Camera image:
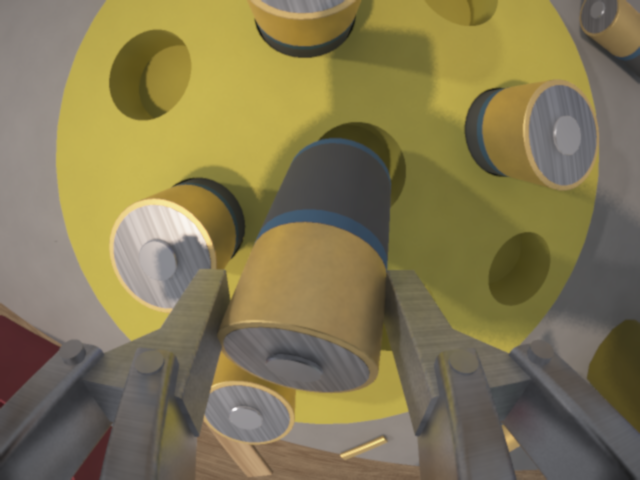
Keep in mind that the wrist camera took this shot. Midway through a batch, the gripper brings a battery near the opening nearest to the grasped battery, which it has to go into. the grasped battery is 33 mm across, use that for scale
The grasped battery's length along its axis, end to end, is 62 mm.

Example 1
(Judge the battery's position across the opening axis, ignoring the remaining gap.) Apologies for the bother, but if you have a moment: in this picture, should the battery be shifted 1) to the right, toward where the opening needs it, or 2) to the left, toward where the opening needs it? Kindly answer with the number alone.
1
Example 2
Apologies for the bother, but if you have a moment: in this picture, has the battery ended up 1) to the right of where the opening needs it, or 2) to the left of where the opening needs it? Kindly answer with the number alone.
2
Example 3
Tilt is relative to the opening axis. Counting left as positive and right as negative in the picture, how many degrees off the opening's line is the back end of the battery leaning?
12°
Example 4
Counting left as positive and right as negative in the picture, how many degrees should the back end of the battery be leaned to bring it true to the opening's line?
-12°
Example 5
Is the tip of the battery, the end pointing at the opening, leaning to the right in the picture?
Yes
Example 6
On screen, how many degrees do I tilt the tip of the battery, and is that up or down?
28°, down
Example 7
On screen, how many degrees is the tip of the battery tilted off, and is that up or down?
28°, up
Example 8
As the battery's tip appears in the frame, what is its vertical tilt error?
Tip tilted up
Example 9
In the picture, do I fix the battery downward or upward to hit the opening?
Fix it upward in the picture.
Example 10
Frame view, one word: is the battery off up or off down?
down
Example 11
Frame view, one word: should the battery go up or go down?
up
